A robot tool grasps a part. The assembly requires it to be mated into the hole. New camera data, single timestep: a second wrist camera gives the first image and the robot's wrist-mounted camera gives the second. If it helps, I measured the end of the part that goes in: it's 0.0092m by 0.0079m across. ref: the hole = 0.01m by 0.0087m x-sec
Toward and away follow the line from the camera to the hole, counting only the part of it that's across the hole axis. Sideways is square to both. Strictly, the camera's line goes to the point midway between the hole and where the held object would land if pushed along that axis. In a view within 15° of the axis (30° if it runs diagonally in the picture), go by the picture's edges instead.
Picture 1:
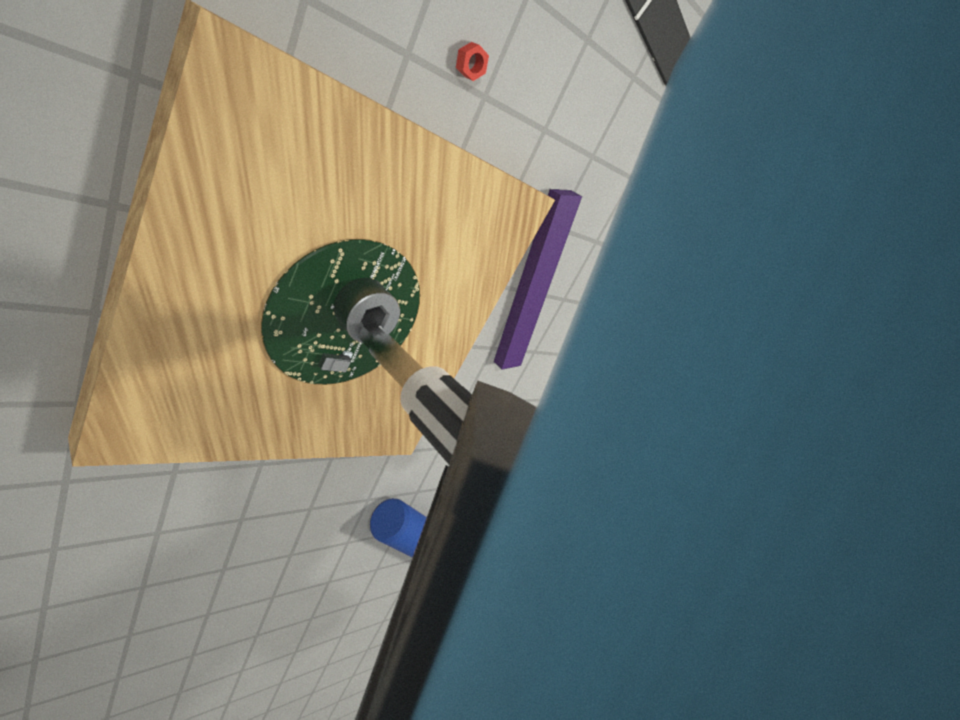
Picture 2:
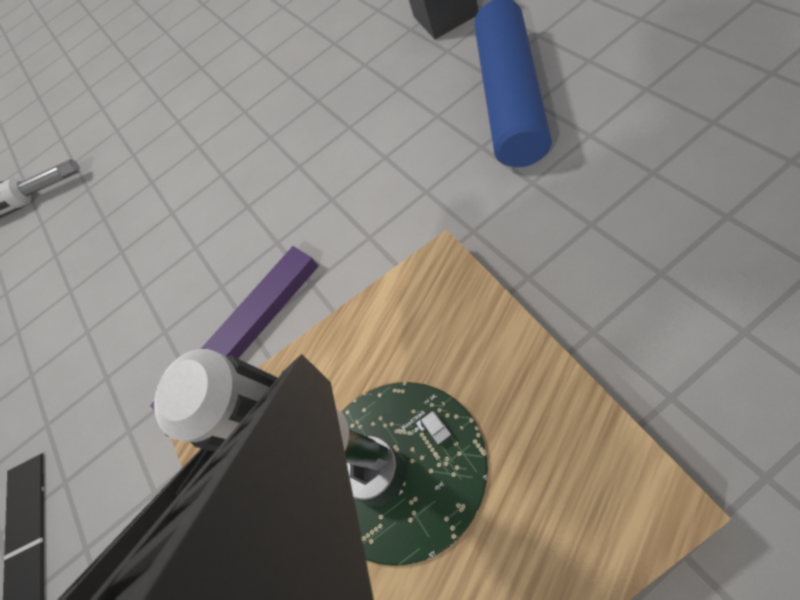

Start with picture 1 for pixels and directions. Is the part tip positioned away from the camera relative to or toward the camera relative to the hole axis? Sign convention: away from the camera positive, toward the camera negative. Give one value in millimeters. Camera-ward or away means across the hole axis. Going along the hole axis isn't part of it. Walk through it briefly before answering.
Picture 1: tip at (369, 333), hole at (374, 319)
Picture 2: tip at (377, 456), hole at (364, 466)
Let g be the gap along the axis, d the offset away from picture 1's camera, and s the offset to the right in picture 1
s ≈ -4.6 mm
In picture 1 it looks 2.4 mm out along the axis: 0.67 g + 0.74 d + 0.01 s = 2.4
In picture 2 it looks -5.0 mm across the axis (down is positive): -0.81 d + 0.59 s = -5.0
Solving: g = 0.5 mm, d = 2.8 mm
Answer: 2.8
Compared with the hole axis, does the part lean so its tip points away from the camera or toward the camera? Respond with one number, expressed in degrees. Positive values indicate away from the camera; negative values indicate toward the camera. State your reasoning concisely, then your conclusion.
If it were straight, the part would be seen about 43° from end-on
It's seen about 36° from end-on
Its rear end leans 43 - 36 = 7° toward the camera, so its tip points away from the camera
Answer: 7
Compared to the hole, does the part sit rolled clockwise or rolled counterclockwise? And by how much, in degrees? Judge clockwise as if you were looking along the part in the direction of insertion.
1° clockwise
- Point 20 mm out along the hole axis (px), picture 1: (401, 350)
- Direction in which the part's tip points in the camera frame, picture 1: [-0.55, -0.47, 0.69]
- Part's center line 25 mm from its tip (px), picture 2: (345, 445)
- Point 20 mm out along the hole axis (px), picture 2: (342, 450)
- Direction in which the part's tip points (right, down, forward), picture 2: [0.34, 0.36, 0.87]
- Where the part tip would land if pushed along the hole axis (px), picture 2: (378, 456)
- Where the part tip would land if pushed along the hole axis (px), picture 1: (368, 332)
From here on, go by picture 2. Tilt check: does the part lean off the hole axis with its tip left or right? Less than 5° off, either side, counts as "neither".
neither
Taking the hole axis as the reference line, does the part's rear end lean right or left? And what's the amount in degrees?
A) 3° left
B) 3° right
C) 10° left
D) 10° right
A
